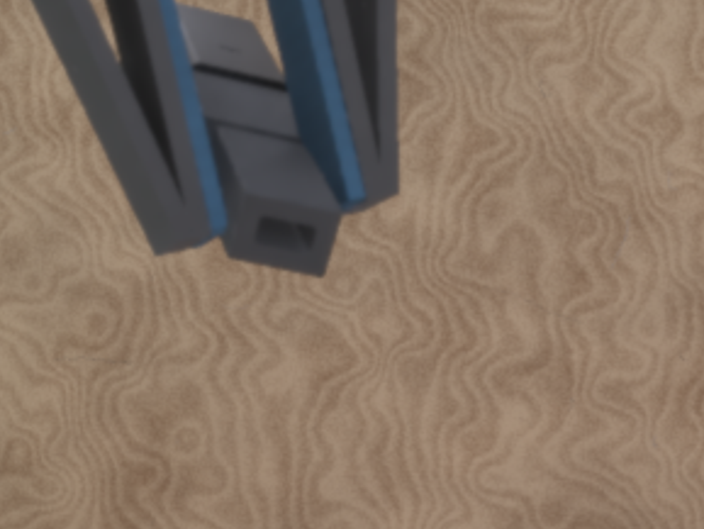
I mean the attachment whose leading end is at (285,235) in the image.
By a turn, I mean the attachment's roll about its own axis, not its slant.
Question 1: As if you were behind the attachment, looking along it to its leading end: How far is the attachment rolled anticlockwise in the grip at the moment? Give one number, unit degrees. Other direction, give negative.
22
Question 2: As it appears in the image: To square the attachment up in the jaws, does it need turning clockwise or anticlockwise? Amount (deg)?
anticlockwise, 22°
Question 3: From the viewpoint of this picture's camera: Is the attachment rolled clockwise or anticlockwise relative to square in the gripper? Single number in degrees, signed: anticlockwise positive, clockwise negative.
-22
